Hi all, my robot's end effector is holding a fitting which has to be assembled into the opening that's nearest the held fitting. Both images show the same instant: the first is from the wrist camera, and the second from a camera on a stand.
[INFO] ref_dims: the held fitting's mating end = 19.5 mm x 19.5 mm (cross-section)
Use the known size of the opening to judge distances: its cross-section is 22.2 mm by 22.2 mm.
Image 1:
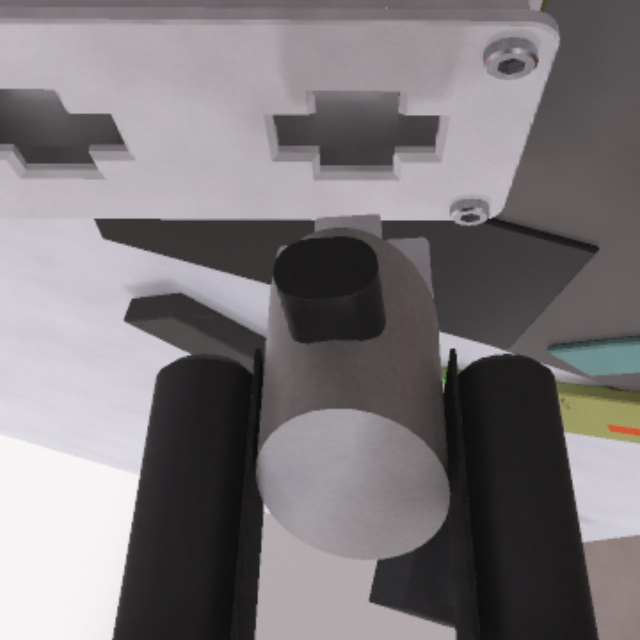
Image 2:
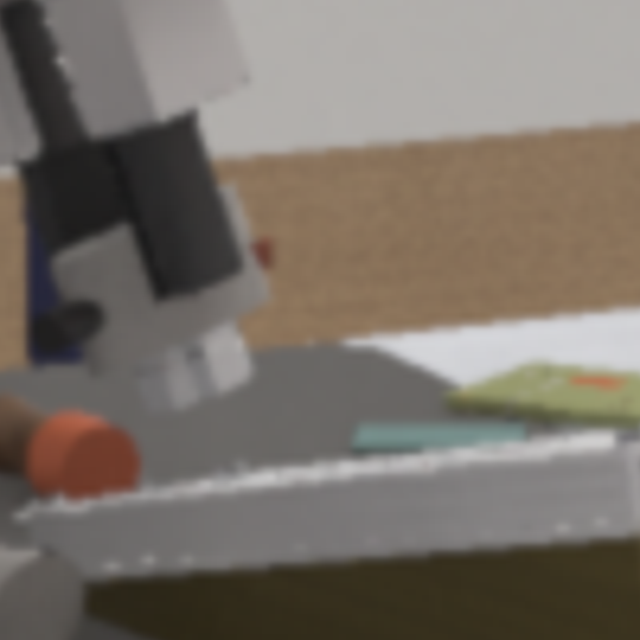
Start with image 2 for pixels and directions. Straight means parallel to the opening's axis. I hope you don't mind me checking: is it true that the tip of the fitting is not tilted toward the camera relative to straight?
Yes

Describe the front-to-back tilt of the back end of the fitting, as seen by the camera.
Leaning toward the camera

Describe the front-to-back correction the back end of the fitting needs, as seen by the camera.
Leaning away from the camera

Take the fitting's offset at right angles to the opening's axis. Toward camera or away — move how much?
2.4 mm toward the camera.

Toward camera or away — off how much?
2.4 mm away from the camera.

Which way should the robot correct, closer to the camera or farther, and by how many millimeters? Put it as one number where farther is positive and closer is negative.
-2.4 mm

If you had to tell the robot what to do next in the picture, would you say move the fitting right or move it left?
I'd say move it left.

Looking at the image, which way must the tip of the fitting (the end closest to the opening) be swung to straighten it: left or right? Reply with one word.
left

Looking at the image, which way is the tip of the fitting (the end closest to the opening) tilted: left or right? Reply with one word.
right
